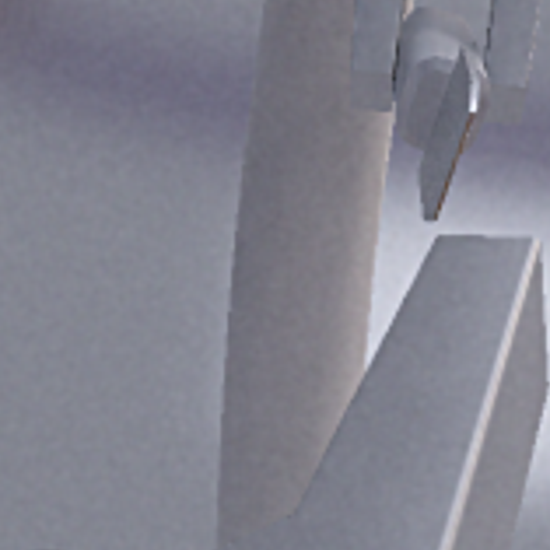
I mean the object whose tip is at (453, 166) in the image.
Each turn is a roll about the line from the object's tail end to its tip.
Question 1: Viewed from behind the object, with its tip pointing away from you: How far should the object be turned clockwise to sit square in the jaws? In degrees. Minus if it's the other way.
+13
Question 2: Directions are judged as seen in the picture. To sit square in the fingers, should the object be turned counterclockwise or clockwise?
counterclockwise
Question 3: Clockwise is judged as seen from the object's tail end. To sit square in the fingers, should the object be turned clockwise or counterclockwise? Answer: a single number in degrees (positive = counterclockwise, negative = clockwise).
-13
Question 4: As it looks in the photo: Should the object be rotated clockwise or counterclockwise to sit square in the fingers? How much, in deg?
counterclockwise, 13°
